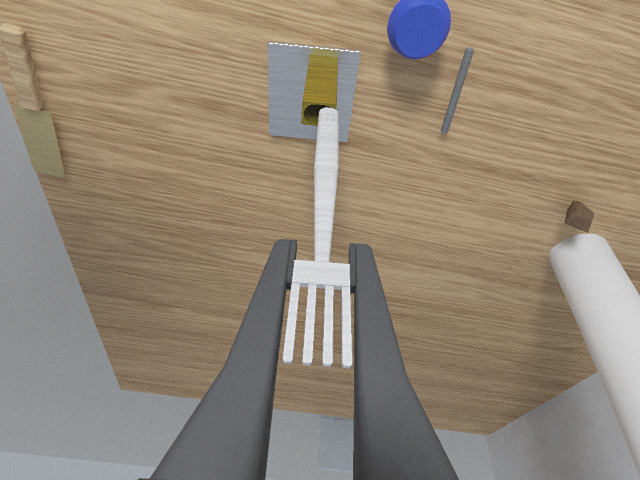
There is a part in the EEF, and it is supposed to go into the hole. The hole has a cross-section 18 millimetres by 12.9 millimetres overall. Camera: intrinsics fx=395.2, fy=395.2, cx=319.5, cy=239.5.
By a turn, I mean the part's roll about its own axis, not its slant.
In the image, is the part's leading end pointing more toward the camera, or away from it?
away
